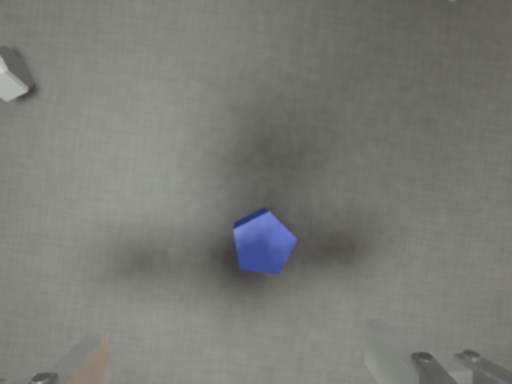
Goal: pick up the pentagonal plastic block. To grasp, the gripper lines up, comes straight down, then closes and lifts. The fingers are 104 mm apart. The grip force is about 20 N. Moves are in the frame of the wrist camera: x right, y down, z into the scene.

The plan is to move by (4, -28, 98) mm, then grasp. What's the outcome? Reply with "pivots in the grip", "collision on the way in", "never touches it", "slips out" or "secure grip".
secure grip
